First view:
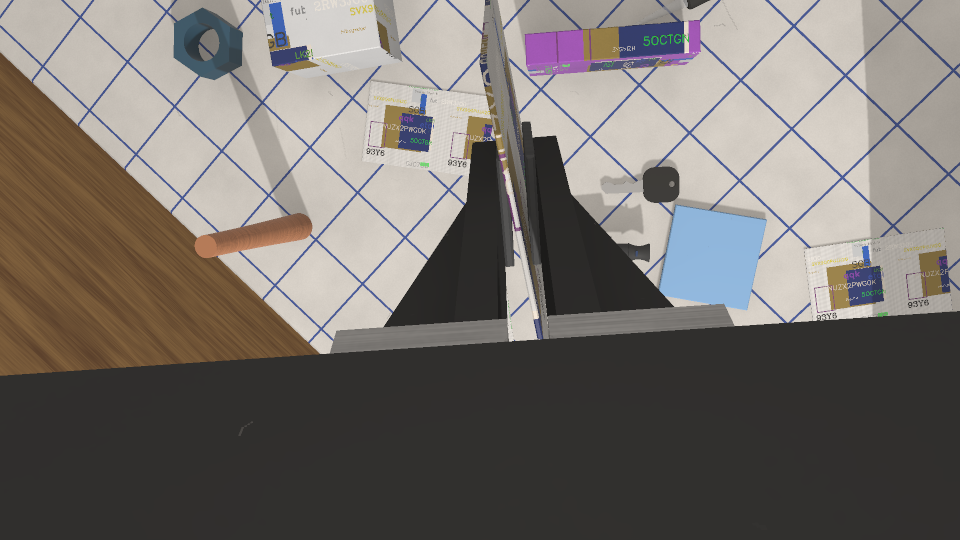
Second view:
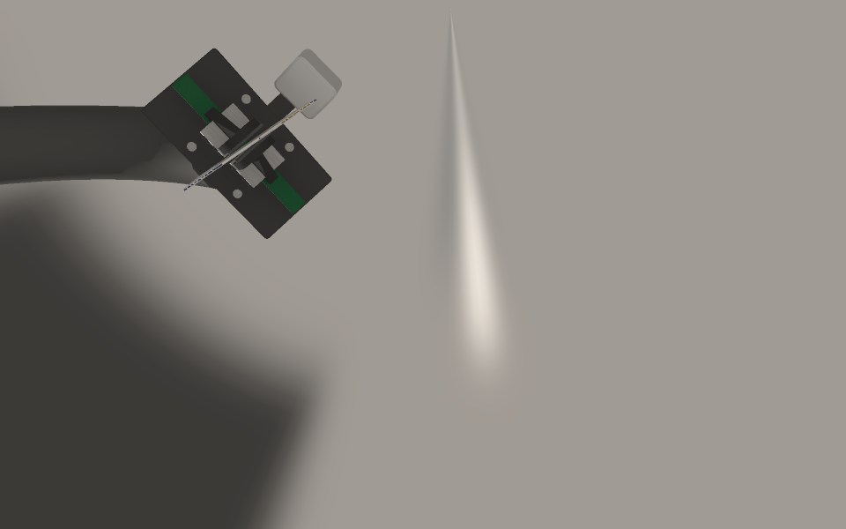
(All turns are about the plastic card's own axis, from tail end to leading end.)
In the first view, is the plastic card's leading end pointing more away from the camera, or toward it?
Away
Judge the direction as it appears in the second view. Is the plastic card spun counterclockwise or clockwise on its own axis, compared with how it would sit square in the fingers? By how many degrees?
Clockwise, 7 deg
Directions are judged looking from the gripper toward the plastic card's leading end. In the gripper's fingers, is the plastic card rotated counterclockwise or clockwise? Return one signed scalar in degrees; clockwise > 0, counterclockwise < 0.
-7
